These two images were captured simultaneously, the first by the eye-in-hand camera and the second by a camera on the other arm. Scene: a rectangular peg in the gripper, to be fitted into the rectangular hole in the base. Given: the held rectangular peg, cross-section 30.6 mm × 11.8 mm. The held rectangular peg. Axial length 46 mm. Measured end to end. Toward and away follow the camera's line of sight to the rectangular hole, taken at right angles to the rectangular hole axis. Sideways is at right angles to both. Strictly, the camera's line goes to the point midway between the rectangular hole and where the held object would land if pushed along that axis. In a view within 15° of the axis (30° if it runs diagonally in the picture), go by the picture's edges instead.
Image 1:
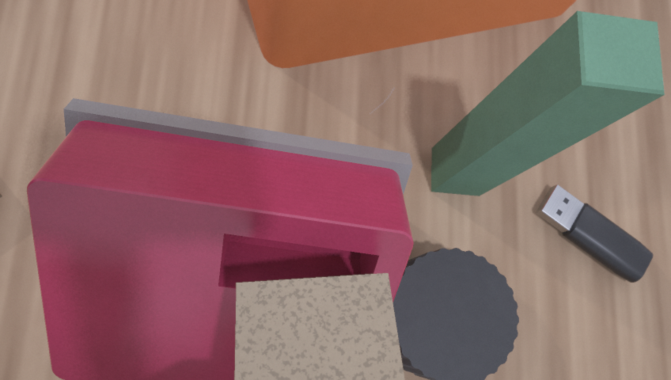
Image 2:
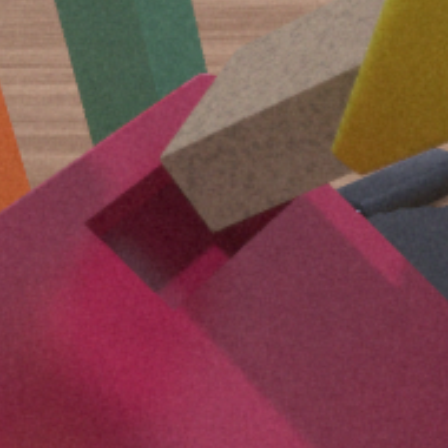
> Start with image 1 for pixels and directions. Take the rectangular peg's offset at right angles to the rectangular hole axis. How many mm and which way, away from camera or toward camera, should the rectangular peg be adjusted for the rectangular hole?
3.5 mm away from the camera.
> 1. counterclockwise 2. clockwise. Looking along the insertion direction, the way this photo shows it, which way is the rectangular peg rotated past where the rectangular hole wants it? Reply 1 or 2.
1
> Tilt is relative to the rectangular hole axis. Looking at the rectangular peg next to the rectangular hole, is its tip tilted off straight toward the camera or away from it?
Its tip is tilted off toward the camera.
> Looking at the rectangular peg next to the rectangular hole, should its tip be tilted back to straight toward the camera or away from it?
Its tip should be tilted back away from the camera.
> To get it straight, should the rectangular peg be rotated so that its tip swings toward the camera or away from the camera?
Away from the camera
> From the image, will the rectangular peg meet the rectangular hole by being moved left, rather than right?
Yes
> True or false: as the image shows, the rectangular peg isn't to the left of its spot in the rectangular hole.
True
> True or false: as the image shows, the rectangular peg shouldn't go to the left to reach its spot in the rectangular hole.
False
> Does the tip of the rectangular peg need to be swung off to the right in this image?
Yes.
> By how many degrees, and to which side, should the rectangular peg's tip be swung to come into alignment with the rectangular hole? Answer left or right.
5 degrees, right
